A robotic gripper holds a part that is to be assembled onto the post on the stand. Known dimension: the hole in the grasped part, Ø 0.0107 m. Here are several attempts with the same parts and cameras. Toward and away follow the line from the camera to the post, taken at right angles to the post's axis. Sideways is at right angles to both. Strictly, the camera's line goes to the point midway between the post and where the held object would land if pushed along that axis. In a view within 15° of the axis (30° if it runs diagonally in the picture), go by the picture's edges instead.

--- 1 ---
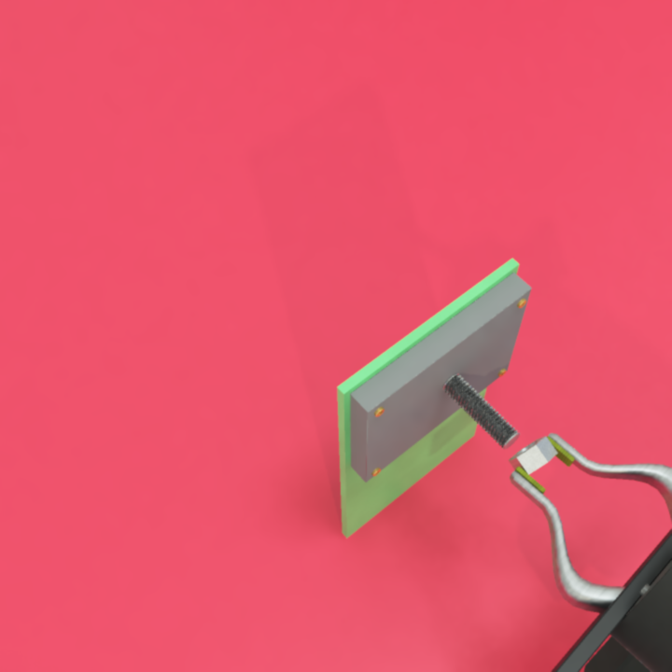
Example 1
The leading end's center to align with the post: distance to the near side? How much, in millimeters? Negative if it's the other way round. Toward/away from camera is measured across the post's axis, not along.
+1.0

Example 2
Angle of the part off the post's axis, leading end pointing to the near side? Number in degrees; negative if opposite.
+16.5

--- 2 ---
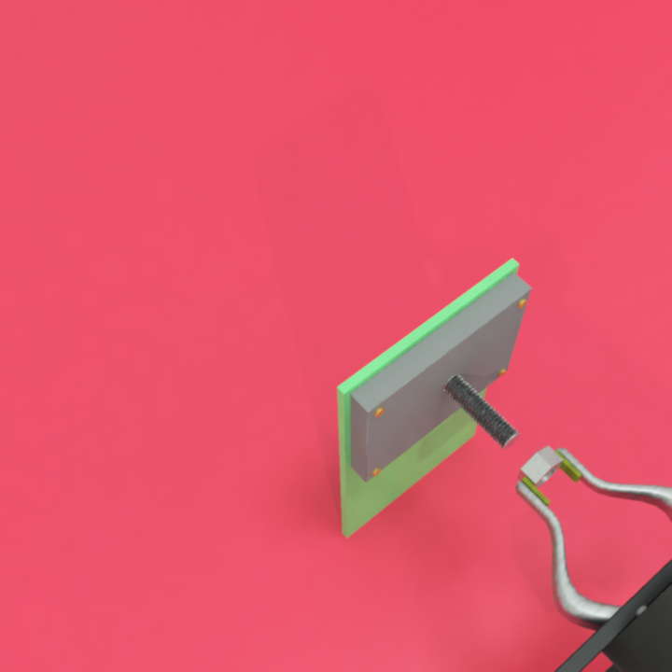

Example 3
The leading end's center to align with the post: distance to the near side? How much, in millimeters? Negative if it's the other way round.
0.0

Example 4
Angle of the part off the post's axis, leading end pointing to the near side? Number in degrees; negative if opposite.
0.0

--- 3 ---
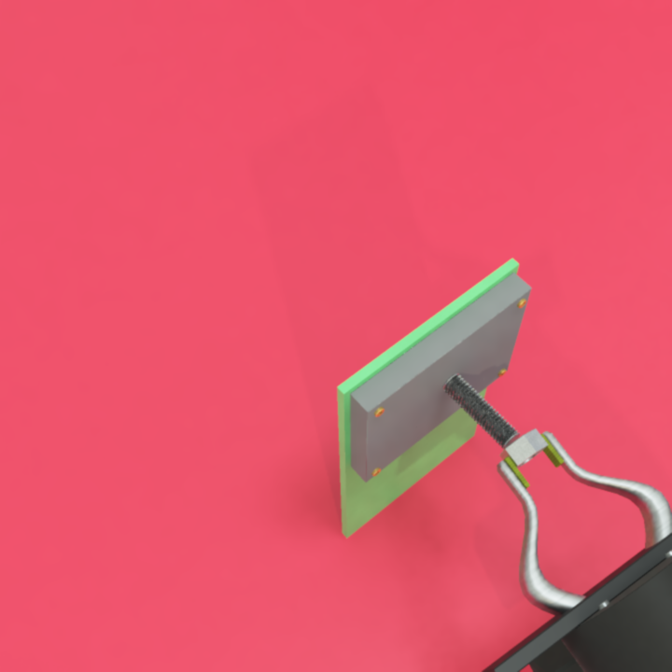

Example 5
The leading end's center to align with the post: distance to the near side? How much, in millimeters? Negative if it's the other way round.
-3.2

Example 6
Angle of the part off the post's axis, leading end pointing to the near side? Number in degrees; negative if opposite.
+6.3

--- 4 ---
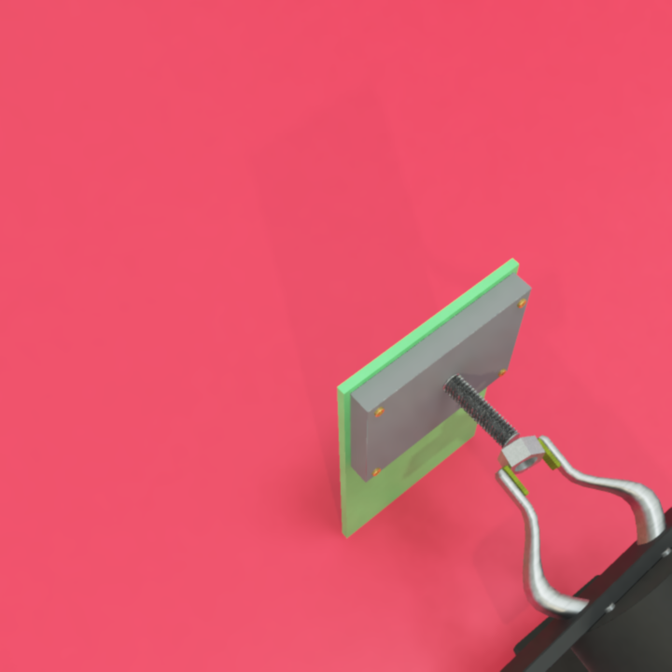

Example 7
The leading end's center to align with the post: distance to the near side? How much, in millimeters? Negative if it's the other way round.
+1.3

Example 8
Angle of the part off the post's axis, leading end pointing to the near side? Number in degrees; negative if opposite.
-5.5

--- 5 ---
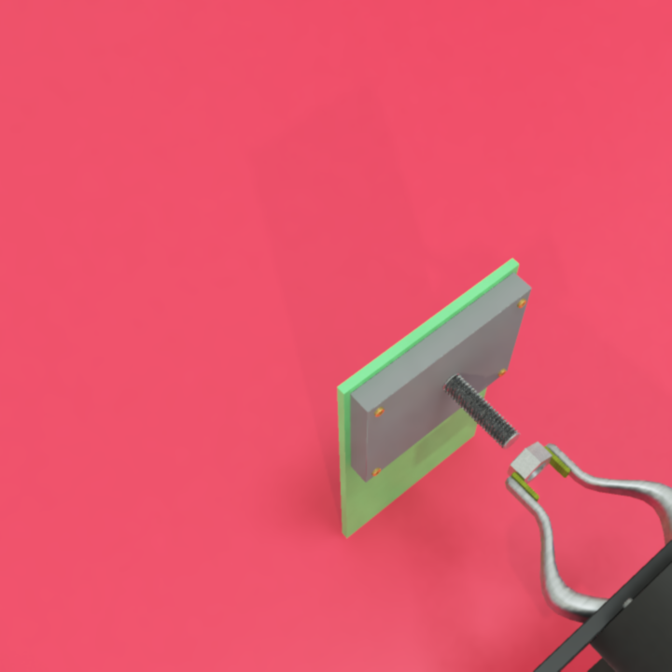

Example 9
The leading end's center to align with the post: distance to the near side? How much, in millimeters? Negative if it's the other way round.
+3.9

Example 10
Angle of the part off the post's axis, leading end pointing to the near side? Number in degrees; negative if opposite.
0.0

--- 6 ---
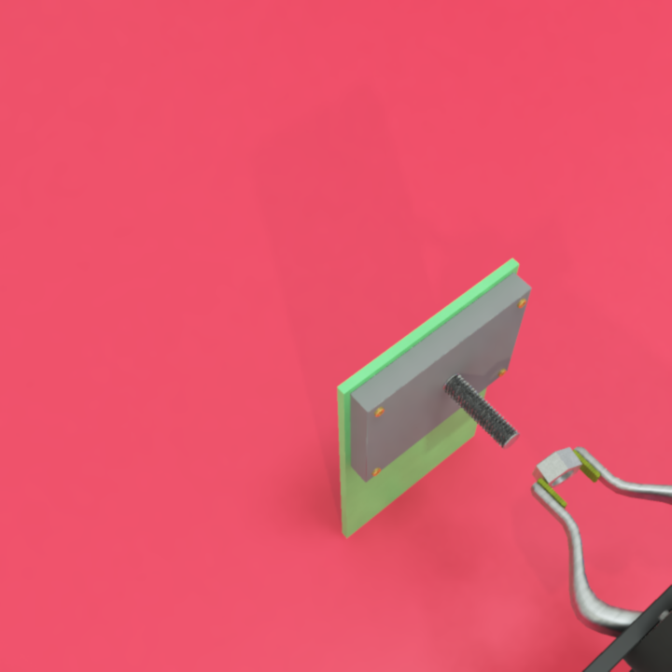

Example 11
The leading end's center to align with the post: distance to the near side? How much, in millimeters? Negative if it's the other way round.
-8.8

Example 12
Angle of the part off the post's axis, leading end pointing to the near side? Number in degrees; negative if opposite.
-2.7

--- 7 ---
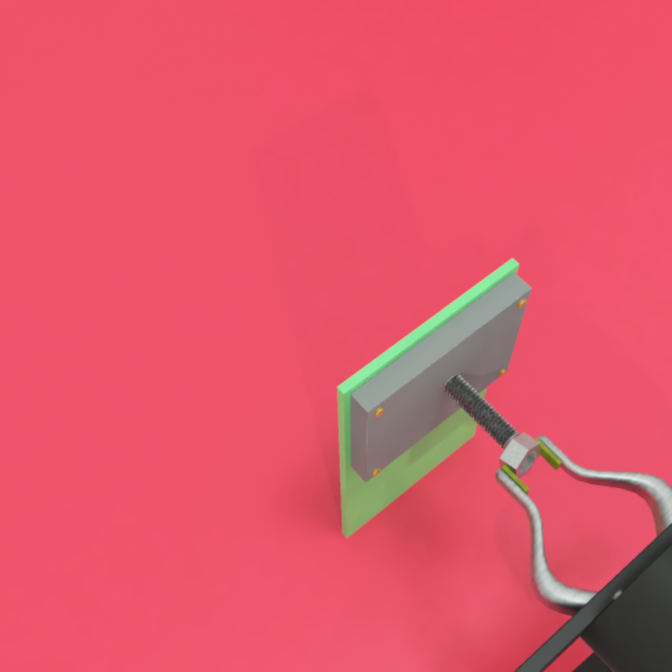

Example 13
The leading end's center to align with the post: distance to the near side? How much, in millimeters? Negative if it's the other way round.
-0.3

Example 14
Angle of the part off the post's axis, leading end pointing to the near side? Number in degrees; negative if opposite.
-7.5

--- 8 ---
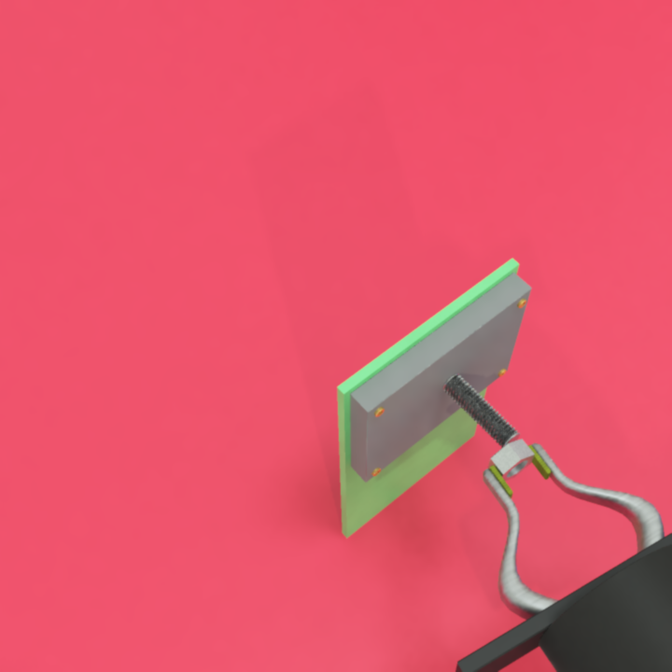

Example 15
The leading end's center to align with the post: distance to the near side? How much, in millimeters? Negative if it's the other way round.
-2.4

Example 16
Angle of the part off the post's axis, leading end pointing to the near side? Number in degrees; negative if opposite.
-3.0
